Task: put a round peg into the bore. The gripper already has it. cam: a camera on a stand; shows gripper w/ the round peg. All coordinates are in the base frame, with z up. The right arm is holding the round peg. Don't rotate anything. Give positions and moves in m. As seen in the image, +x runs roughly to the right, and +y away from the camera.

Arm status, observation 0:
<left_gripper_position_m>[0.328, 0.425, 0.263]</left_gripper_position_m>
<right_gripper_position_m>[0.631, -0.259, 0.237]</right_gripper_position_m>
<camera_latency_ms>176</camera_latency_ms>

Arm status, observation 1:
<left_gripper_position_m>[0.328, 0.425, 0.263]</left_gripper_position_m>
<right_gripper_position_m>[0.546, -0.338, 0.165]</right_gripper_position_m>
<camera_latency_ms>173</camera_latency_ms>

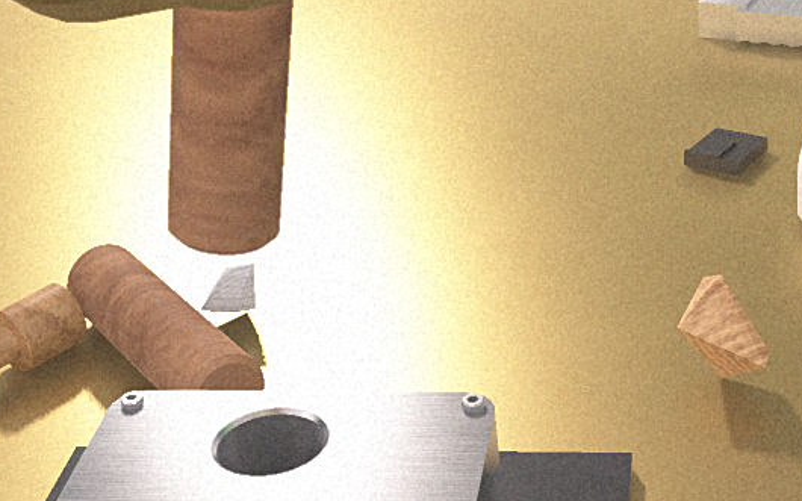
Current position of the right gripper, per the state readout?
[0.546, -0.338, 0.165]
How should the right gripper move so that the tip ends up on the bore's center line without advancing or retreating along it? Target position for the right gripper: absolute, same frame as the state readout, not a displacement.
[0.549, -0.338, 0.165]
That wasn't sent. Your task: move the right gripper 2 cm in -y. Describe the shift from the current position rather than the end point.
[0.000, -0.020, 0.000]
